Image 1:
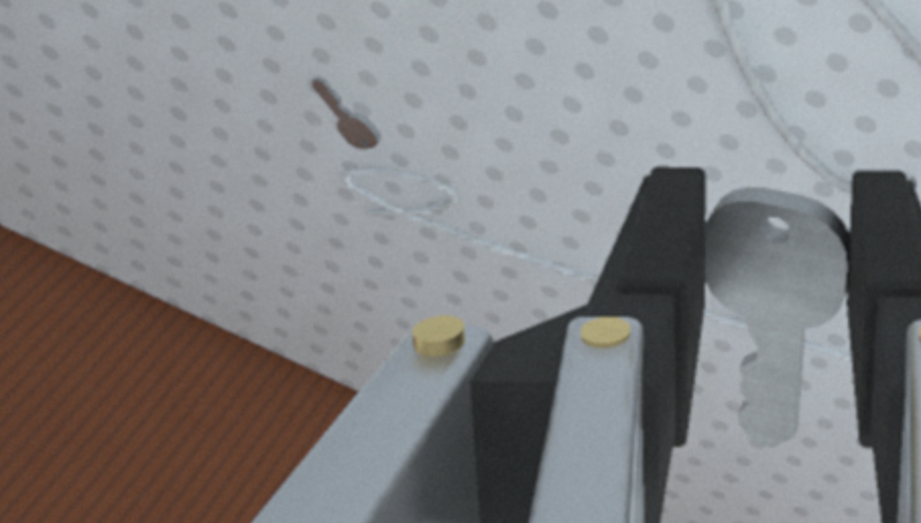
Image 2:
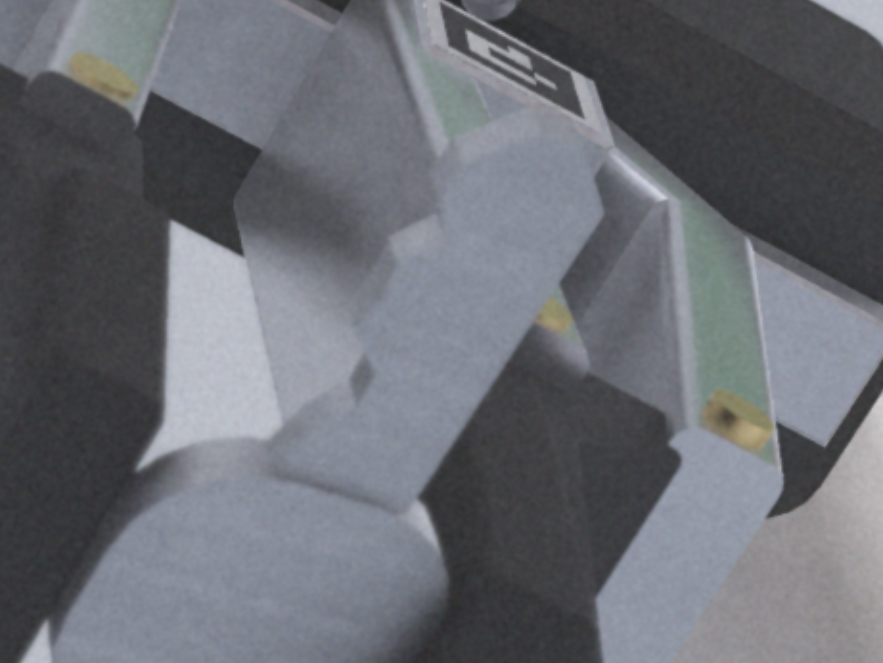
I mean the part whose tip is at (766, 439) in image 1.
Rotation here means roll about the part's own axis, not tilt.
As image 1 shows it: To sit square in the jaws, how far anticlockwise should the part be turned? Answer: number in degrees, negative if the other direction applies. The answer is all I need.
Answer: 15.6
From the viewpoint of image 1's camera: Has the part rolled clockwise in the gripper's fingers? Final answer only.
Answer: yes
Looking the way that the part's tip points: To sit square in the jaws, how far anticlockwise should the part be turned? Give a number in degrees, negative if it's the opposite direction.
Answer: 15.6
